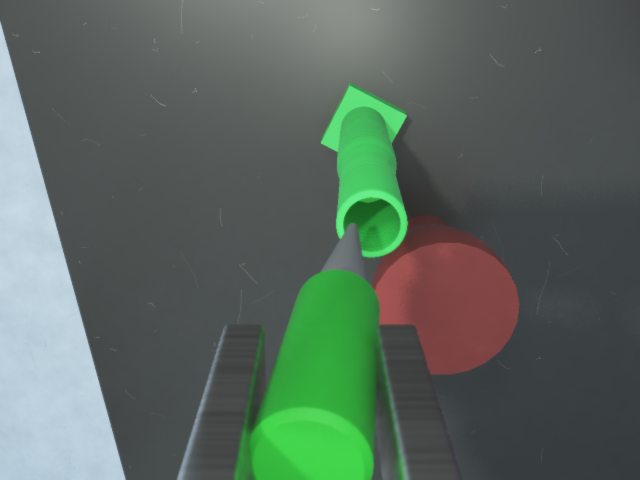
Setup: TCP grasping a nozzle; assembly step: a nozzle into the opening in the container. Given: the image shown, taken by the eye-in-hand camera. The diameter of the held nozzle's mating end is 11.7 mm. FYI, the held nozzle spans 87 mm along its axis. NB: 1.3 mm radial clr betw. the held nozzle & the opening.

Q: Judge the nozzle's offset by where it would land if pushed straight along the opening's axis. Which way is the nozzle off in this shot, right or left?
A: It's off to the left.
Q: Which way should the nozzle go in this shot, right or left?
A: It should go right.
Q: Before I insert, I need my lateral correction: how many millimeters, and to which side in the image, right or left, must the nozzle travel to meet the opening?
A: 4.7 mm, right
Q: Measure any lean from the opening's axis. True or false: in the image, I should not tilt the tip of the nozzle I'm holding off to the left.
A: False
